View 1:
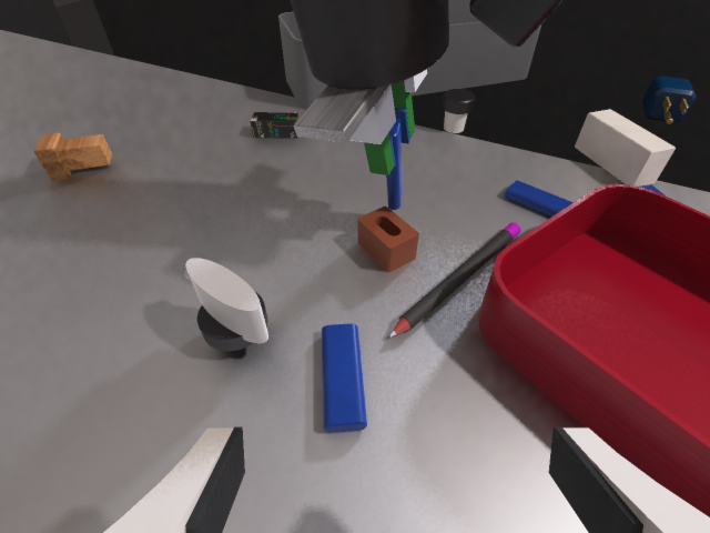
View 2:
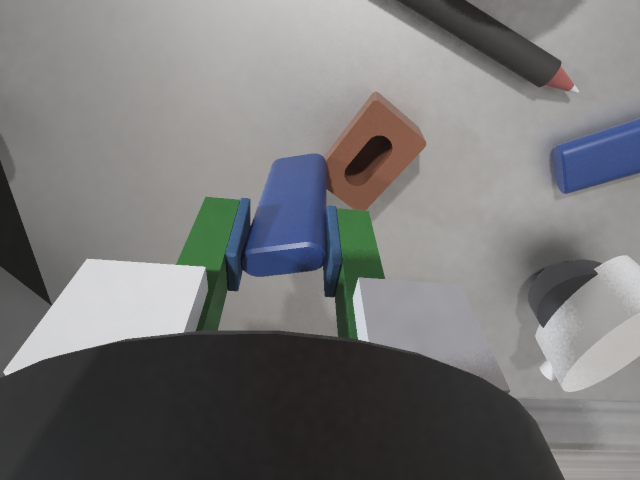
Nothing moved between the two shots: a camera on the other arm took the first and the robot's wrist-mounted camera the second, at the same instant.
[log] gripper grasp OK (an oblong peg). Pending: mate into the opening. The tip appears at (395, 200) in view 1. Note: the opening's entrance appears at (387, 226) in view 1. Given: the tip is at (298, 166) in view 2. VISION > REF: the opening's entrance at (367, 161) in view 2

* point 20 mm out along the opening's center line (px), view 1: (389, 197)
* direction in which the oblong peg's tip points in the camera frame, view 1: [0.11, 0.63, 0.77]
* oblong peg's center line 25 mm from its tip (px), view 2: (292, 201)
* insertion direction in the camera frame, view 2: [0.14, -0.50, 0.85]
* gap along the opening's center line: 2.2 mm
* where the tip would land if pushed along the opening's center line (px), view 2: (300, 164)
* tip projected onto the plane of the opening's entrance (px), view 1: (395, 203)

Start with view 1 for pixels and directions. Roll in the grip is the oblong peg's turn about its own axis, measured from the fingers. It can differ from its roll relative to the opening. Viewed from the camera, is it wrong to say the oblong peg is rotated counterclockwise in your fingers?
No

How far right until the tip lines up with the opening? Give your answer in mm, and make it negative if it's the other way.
-3.4

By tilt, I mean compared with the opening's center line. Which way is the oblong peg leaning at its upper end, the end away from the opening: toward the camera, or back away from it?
Toward the camera

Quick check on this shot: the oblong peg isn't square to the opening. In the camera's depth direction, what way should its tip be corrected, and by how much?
Toward the camera, 6°

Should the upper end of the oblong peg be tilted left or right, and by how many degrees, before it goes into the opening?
Right, 5 degrees

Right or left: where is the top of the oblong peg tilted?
left

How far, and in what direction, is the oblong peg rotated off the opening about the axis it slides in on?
45 degrees clockwise

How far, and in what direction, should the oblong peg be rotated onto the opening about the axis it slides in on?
45 degrees counterclockwise

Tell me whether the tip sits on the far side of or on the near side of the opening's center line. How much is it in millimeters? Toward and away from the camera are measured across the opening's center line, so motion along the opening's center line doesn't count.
22.3 mm to the far side

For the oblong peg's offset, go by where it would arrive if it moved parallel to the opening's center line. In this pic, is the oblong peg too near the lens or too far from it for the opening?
Too far

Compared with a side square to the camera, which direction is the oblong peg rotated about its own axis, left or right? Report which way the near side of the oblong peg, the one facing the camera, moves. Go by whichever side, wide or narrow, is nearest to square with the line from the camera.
left

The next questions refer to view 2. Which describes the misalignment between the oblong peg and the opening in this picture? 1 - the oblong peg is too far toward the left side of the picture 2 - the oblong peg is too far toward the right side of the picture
1

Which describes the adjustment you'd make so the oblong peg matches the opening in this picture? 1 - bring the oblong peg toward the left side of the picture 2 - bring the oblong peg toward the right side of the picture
2
